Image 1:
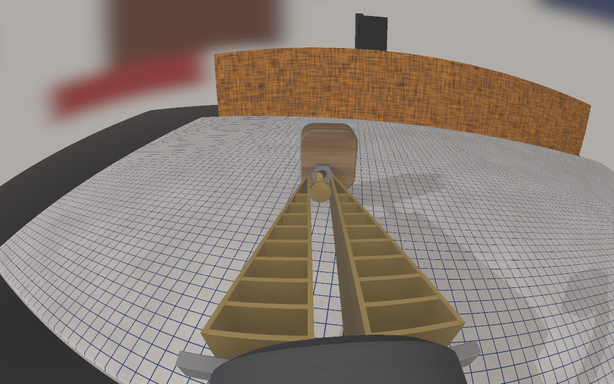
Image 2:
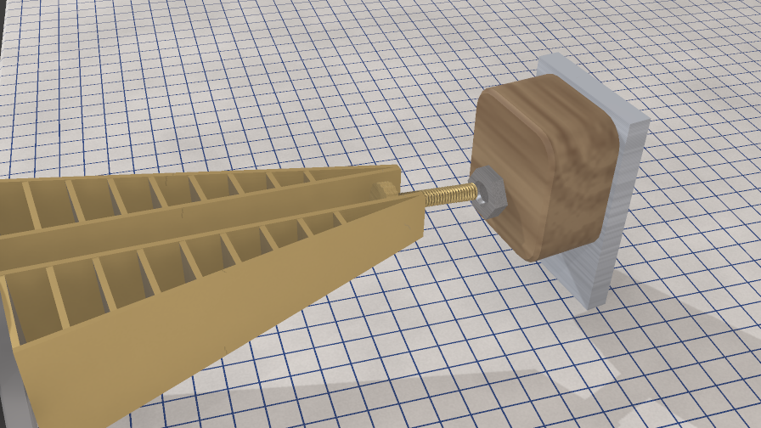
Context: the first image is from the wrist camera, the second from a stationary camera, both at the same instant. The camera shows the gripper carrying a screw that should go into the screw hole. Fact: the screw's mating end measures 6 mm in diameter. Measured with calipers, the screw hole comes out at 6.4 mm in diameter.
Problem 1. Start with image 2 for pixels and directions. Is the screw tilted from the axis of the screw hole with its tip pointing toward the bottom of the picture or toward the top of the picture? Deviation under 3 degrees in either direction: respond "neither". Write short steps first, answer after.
Tip at (473, 191)
10 mm back along its center line: (447, 195)
If it were straight, that would be at (447, 198)
The difference has a component of 3.4 px toward the top of the picture
At about 3.02 px/mm, that's 3.4 / 3.02 = 1.1 mm
Its tail end leans asin(1.1 / 10) = 6° that way, so its tip points toward the bottom of the picture
Answer: Down

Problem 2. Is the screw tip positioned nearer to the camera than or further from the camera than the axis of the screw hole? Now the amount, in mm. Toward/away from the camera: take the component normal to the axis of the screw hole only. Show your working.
Image 2: tip at (473, 191), screw hole at (481, 194)
Image 1: tip at (319, 176), screw hole at (322, 175)
Let g be the gap along the axis, d the offset away from image 2's camera, and s the offset downward in image 2
s ≈ -1.6 mm
In image 2 it looks 2.2 mm out along the axis: 0.88 g + 0.47 d = 2.2
In image 1 it looks -2.5 mm across the axis (right is positive): -0.84 d + 0.55 s = -2.5
Solving: g = 1.5 mm, d = 1.9 mm
Answer: Further, 1.9 mm
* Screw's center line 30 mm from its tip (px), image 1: (320, 189)
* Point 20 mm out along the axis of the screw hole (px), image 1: (323, 187)
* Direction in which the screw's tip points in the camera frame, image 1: [0.02, -0.36, 0.93]
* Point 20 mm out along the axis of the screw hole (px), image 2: (428, 209)
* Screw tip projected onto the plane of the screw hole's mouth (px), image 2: (477, 190)
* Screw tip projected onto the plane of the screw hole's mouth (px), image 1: (319, 175)
